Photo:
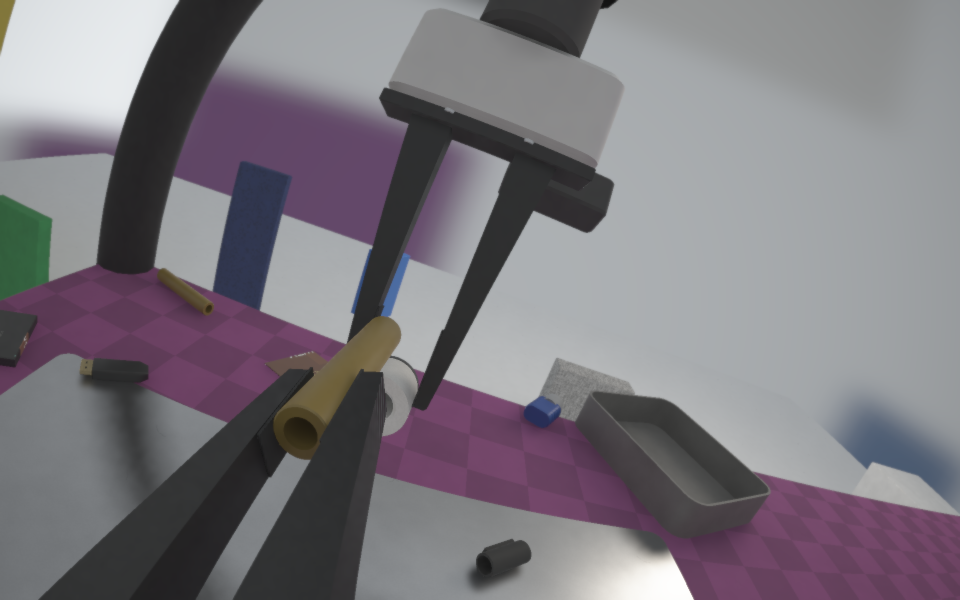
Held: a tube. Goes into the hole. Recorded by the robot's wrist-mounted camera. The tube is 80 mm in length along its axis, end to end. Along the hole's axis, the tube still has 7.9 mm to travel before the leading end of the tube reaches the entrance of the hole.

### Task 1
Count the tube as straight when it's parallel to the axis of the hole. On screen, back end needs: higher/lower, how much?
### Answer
Higher, 2.5°

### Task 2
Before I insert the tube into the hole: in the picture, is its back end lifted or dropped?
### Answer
Dropped

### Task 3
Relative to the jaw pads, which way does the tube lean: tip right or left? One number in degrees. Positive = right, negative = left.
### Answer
0.0

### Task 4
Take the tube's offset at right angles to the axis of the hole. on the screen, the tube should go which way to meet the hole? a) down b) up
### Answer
a

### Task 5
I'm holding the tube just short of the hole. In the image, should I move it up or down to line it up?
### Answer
down

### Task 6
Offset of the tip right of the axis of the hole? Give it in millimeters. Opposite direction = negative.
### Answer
6

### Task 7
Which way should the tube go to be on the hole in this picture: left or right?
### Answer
left

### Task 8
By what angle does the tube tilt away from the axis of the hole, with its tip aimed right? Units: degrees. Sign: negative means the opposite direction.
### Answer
0.6

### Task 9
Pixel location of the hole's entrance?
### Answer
(375, 406)

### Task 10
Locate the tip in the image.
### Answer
(383, 333)

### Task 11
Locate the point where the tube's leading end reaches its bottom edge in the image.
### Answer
(384, 351)

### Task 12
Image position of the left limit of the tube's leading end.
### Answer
(366, 333)

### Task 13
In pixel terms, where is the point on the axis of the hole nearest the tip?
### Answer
(371, 413)

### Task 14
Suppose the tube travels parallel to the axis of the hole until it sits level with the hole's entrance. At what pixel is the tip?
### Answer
(388, 329)
